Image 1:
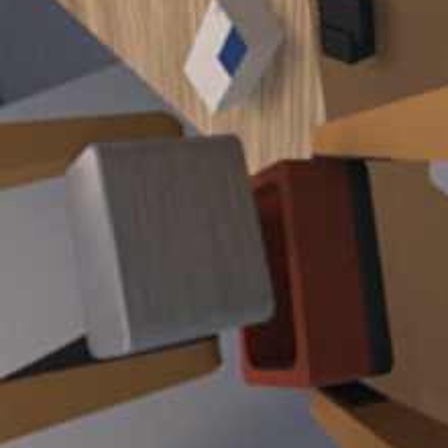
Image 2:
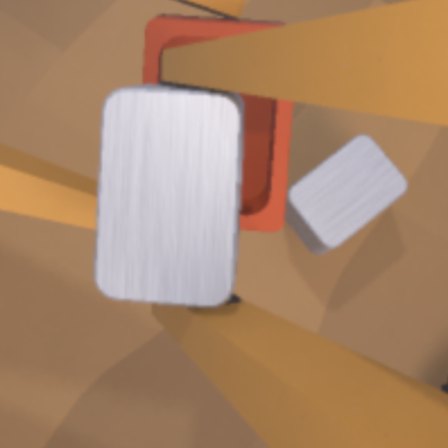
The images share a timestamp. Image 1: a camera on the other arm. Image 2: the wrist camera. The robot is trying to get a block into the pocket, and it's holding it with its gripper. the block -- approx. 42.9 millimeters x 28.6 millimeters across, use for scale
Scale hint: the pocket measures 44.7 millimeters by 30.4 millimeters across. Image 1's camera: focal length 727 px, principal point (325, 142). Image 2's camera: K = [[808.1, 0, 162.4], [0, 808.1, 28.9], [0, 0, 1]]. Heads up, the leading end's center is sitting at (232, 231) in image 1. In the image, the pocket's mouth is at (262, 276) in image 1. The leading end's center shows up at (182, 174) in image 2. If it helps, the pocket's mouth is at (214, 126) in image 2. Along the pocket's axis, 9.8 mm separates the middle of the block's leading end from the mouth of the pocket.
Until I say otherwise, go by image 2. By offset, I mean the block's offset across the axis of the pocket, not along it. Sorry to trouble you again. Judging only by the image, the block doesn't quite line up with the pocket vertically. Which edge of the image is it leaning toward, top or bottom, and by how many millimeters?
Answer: Bottom, 10 mm

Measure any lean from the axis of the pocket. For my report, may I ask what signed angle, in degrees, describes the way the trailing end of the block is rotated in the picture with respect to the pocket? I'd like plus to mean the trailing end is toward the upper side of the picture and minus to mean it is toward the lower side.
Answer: +6.3°

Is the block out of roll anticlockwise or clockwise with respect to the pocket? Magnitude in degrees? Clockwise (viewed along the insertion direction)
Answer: Anticlockwise, 1.3°

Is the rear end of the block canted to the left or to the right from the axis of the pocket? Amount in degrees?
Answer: Left, 3.0°

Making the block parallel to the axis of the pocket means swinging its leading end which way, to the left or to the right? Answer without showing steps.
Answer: Left
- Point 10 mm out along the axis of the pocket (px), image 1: (224, 280)
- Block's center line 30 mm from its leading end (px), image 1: (107, 252)
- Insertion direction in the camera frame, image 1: [0.87, 0.01, 0.49]
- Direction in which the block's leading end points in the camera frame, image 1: [0.82, -0.08, 0.56]
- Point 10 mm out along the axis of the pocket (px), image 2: (214, 133)
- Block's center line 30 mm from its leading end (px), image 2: (168, 194)
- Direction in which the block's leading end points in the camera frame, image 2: [0.12, 0.04, 0.99]
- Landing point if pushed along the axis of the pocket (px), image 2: (184, 165)
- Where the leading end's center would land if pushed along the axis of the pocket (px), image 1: (270, 230)
